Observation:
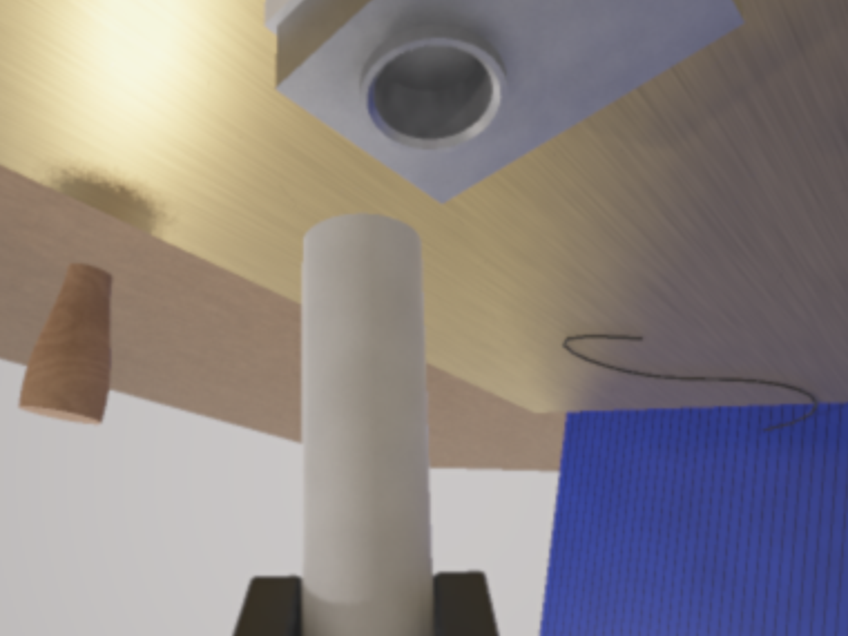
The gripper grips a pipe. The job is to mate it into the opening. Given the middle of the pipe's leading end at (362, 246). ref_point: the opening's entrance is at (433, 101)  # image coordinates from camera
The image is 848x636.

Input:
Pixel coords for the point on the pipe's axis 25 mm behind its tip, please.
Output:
(364, 341)
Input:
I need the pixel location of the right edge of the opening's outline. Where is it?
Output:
(492, 100)
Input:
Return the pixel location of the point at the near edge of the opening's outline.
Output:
(435, 51)
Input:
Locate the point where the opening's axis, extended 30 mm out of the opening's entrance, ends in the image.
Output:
(438, 205)
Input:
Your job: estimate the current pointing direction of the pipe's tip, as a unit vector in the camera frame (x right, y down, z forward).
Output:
[-0.03, -0.98, 0.20]
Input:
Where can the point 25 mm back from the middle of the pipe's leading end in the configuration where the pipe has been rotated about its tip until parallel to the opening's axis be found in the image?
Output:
(363, 338)
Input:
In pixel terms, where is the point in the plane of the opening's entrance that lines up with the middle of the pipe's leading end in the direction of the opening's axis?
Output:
(361, 131)
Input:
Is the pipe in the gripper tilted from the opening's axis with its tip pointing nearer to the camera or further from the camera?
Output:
nearer
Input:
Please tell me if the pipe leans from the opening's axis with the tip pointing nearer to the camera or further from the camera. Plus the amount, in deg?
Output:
4.8 deg nearer
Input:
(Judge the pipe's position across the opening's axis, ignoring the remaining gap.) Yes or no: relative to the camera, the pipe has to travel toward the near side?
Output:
Yes
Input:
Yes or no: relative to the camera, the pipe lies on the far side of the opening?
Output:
Yes
